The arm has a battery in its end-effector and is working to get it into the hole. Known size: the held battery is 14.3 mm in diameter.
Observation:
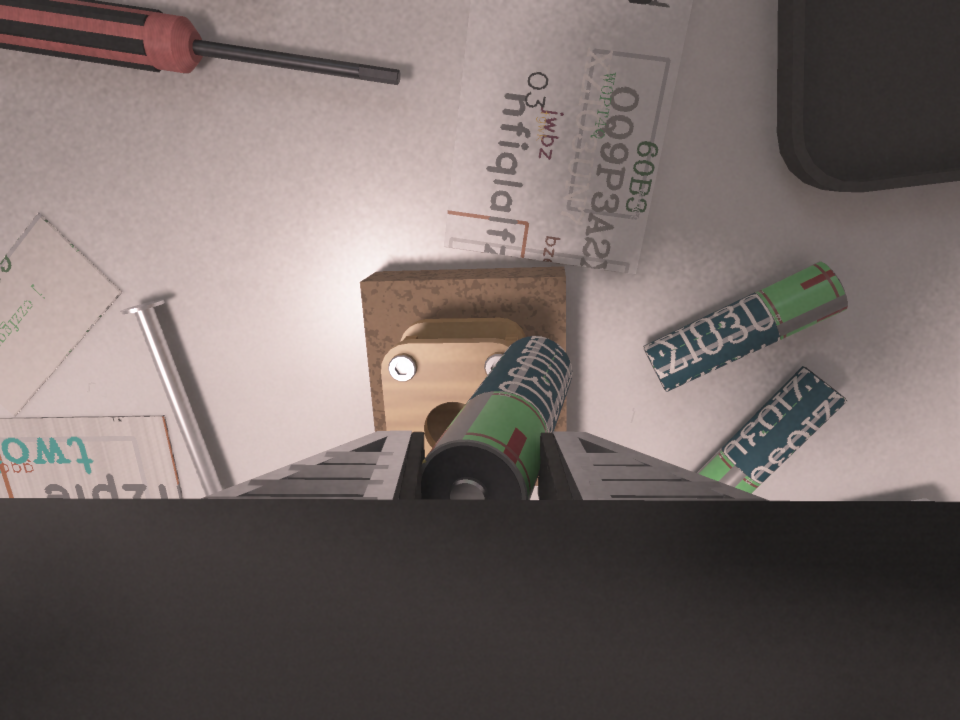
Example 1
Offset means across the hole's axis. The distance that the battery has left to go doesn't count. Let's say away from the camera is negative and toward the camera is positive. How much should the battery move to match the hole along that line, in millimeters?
-25.4 mm
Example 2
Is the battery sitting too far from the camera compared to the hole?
No
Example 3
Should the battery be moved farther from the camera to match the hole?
Yes
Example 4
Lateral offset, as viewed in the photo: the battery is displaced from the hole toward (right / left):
Right
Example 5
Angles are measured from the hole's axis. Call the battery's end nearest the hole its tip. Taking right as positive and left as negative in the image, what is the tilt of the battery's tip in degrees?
8°
